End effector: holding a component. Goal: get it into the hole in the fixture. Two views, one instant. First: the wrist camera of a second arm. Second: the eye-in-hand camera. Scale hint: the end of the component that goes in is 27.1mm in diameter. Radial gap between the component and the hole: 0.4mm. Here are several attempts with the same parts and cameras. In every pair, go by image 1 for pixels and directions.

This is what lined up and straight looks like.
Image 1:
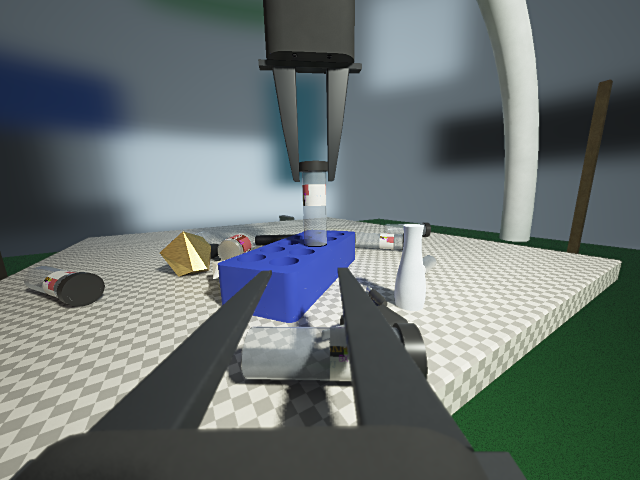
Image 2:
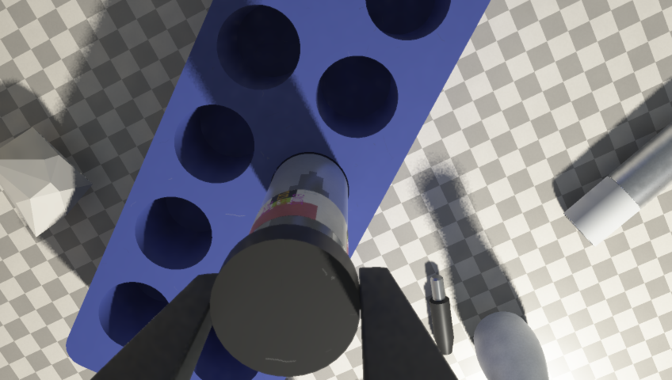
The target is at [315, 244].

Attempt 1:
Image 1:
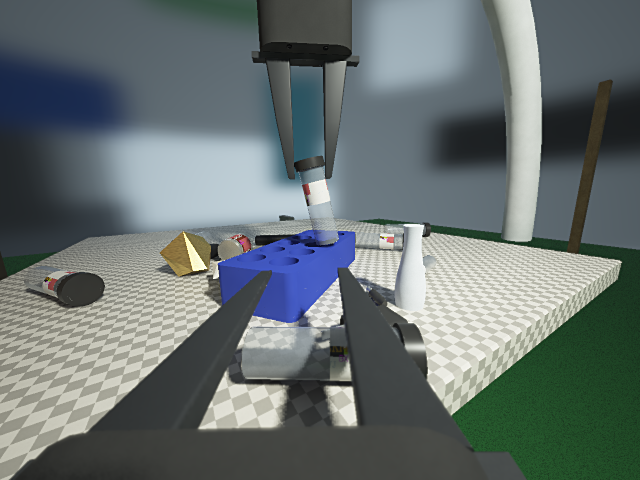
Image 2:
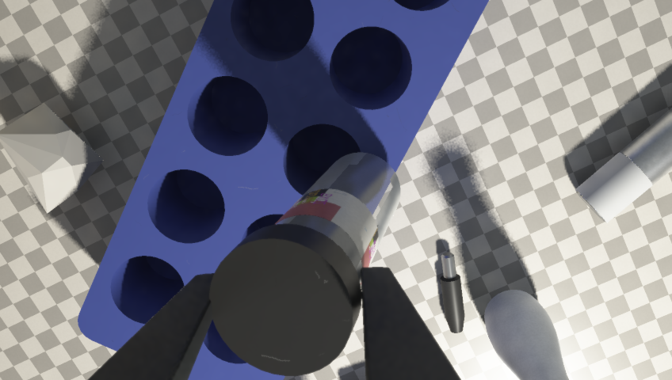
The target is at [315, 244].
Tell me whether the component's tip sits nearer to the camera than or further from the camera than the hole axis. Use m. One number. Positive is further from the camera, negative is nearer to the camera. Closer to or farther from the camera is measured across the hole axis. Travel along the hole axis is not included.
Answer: -0.007
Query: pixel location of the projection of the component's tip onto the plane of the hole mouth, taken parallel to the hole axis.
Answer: [327, 245]
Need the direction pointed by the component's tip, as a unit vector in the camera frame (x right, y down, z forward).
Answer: [0.23, 0.95, 0.22]
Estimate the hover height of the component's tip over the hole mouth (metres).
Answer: 0.004 m
